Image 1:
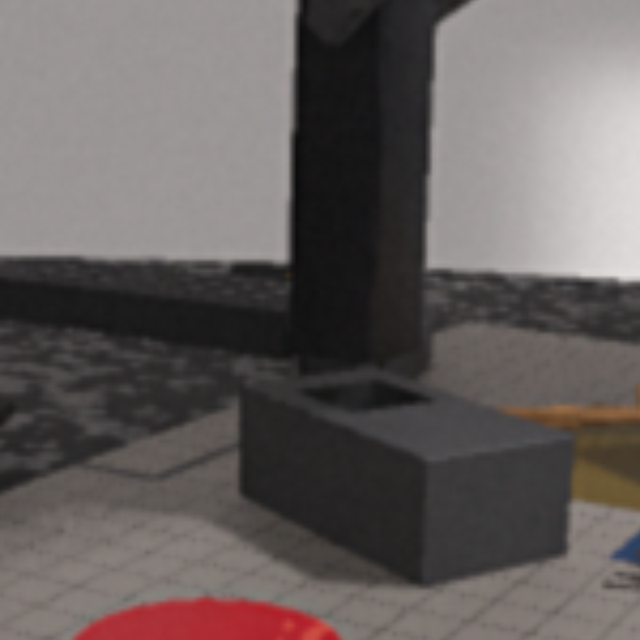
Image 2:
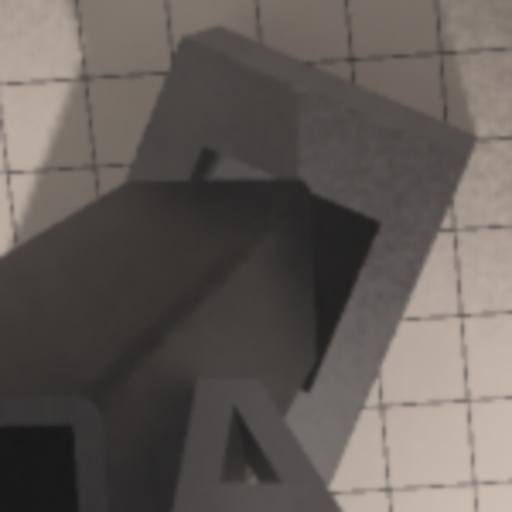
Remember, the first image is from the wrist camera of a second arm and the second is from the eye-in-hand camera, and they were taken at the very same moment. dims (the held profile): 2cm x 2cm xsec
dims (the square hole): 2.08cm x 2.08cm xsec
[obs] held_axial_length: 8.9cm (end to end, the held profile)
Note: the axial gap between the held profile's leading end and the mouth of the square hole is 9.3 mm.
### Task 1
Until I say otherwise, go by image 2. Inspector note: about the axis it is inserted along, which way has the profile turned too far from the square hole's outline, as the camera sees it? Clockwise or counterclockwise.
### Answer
counterclockwise
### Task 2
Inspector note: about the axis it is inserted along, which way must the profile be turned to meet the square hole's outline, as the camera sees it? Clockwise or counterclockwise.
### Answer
clockwise
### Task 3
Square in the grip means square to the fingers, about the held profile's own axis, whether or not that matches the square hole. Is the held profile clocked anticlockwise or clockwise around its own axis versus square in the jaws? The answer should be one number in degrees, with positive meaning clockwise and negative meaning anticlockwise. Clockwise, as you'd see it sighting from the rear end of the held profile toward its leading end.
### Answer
0
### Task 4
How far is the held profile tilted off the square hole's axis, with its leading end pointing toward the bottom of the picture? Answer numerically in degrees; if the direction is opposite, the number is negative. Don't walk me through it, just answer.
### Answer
0
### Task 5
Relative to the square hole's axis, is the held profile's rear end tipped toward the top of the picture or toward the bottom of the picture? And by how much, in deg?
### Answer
0°
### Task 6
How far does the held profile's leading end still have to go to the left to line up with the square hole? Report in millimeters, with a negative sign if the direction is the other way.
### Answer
-2.6
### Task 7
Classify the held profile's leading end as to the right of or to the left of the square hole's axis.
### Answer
Left
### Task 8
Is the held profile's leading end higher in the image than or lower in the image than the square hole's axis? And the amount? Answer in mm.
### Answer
Higher, 1.2 mm
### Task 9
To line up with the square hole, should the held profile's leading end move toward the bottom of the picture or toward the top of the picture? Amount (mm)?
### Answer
Down, 1.2 mm
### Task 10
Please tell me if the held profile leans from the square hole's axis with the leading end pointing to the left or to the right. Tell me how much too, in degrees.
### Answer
0°
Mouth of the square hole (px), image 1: [365, 395]
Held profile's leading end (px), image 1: [354, 350]
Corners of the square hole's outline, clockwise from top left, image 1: [292, 390], [379, 379], [440, 400], [351, 413]
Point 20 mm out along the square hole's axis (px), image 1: [369, 294]
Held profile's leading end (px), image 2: [217, 276]
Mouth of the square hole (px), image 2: [256, 271]
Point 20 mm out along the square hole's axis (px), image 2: [224, 309]
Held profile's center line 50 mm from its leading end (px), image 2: [99, 398]
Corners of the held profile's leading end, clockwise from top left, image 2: [115, 181], [310, 178], [317, 368], [125, 371]
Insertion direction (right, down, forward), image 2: [0.01, -0.17, 0.99]
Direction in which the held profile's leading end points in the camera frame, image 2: [0.01, -0.17, 0.99]
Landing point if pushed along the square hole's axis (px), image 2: [232, 260]
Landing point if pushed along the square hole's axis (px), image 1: [353, 397]
